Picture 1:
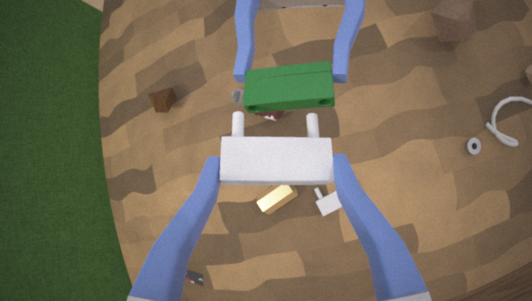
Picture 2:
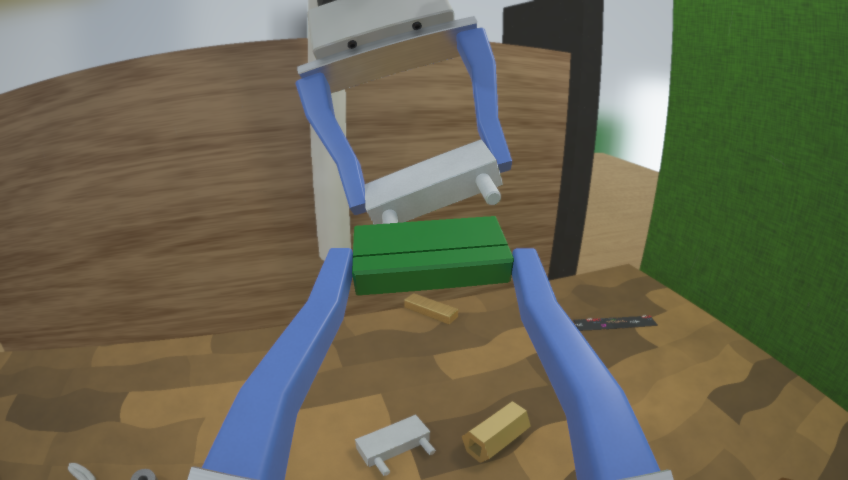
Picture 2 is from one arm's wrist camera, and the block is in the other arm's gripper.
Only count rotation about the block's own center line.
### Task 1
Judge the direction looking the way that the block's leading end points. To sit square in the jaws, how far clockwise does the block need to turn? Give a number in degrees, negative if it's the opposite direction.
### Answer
-6
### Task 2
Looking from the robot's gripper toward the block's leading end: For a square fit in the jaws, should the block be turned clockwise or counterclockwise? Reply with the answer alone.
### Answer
counterclockwise
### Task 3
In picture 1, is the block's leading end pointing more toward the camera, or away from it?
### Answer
away
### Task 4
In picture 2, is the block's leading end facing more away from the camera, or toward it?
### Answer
toward
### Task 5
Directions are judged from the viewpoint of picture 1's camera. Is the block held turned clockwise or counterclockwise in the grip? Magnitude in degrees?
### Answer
6° clockwise
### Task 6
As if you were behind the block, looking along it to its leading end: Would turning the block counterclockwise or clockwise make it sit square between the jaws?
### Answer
counterclockwise
